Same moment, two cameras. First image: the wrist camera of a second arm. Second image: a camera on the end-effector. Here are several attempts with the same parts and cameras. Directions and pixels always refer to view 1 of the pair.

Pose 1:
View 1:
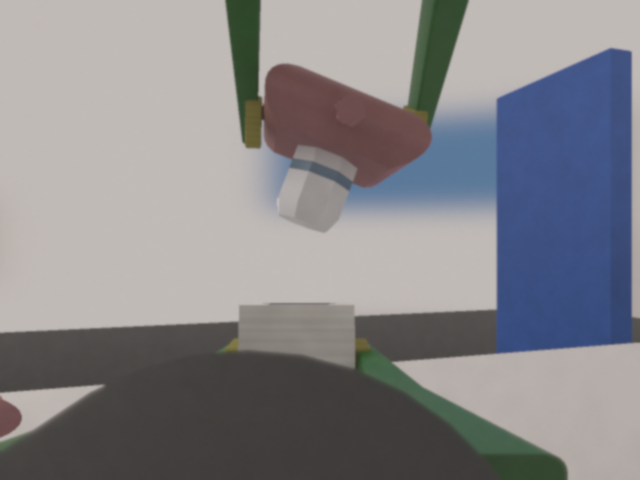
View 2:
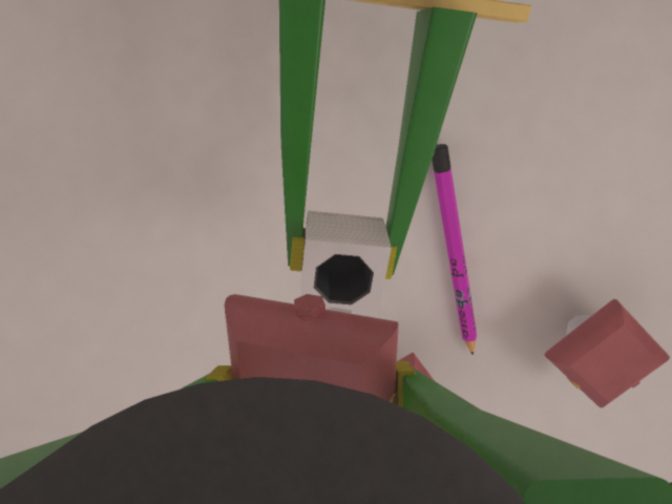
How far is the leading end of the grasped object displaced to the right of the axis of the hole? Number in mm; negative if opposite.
0.9
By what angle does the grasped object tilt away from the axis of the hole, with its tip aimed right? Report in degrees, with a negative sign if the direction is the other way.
-20
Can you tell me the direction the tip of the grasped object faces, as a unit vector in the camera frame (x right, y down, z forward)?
[-0.34, 0.94, -0.08]

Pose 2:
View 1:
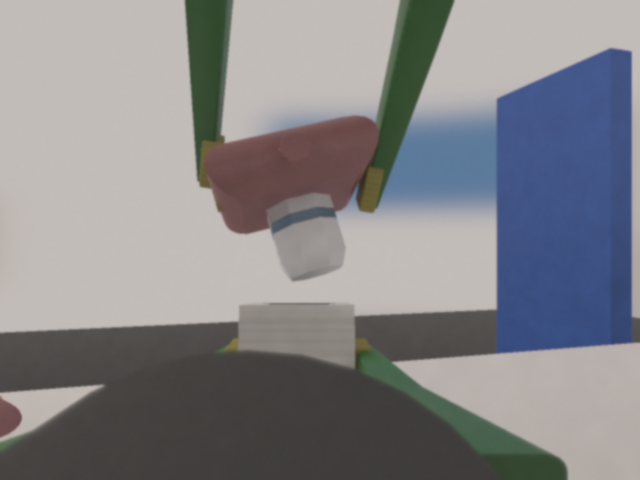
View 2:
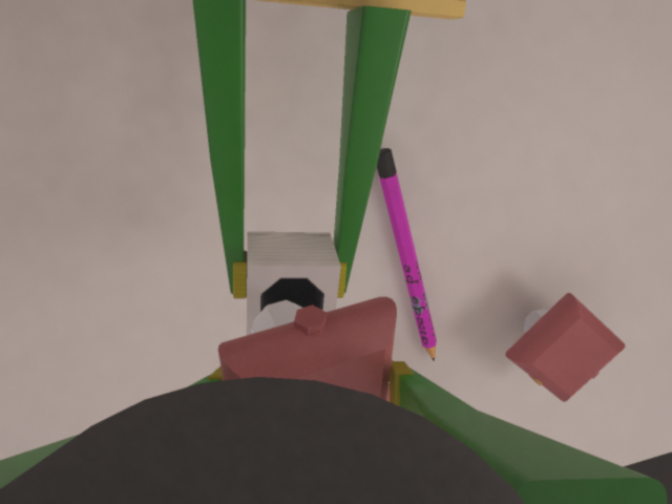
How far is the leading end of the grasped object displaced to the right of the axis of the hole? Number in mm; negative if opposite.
6.2
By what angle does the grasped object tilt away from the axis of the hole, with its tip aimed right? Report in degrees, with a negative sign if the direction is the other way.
16
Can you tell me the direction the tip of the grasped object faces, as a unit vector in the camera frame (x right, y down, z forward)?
[0.28, 0.94, -0.20]

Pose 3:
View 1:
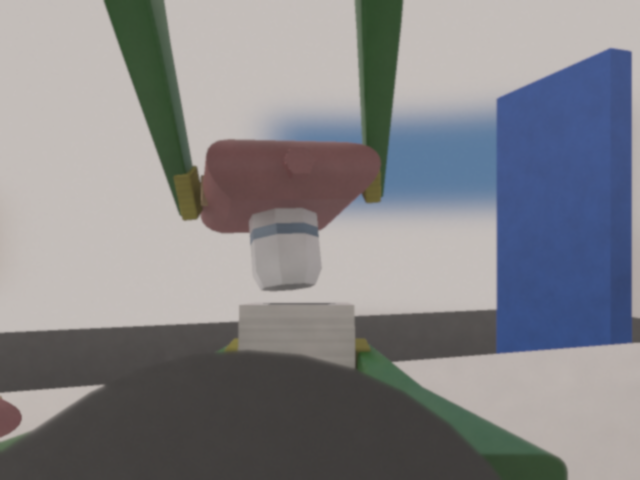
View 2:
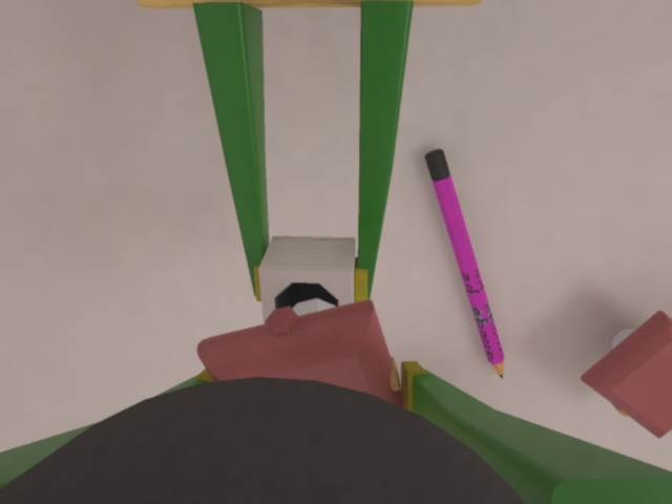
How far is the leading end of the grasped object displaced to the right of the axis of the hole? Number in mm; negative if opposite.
-3.9
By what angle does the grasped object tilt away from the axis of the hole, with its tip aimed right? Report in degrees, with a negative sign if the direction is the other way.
5
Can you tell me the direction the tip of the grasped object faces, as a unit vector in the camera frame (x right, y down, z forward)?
[0.10, 0.97, -0.21]

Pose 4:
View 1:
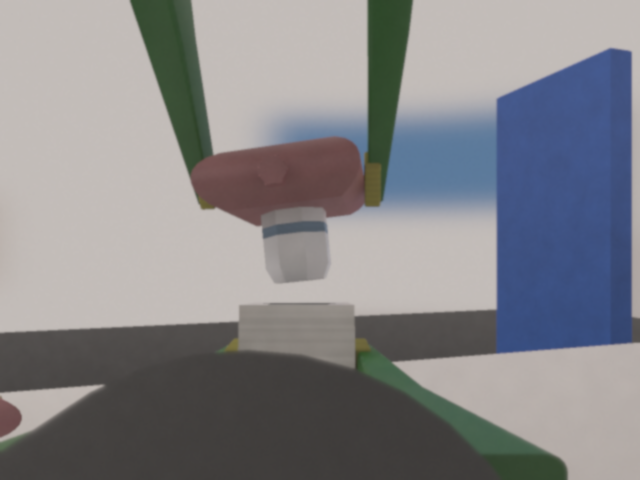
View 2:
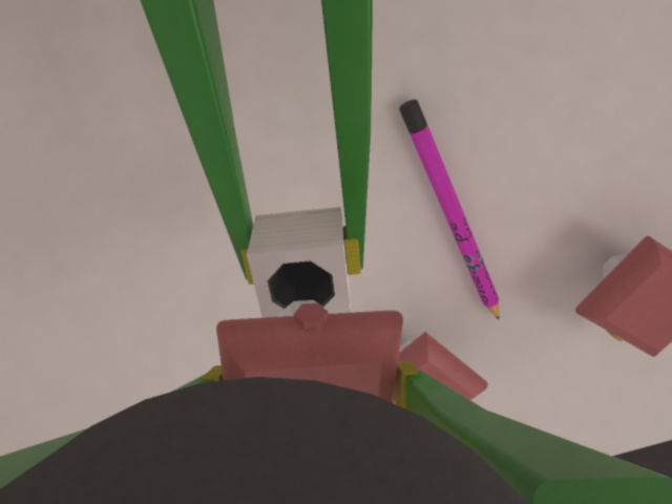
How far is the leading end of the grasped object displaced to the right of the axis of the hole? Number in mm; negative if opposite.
0.4
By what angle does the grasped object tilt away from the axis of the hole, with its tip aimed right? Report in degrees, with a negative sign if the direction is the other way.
6
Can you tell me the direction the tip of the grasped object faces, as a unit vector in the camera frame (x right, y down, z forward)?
[0.11, 0.99, -0.11]
